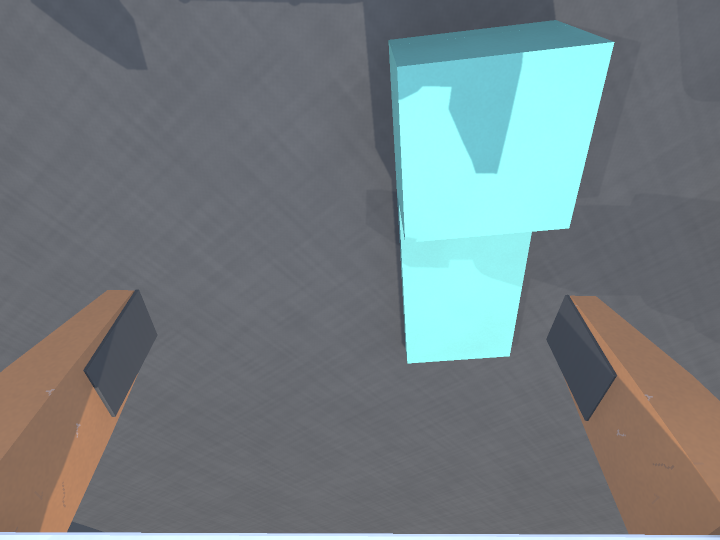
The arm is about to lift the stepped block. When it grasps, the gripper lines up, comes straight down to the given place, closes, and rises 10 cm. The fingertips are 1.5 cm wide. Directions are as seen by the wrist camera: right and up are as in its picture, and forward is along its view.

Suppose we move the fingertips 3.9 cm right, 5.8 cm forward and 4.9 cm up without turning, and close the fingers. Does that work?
Yes

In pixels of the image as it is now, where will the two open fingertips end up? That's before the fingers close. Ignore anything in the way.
(328, 168) and (586, 173)

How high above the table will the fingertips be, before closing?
1.4 cm
